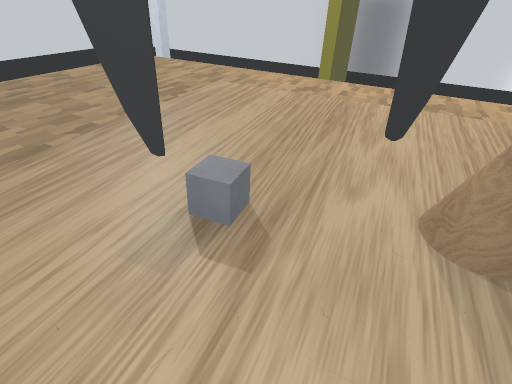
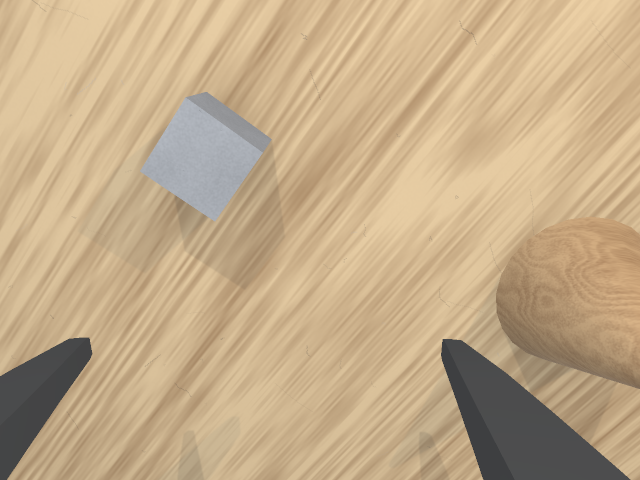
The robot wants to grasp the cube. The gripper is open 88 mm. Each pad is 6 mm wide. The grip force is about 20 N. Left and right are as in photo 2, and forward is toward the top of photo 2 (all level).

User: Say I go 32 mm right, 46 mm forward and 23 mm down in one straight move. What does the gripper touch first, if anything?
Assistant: Nothing
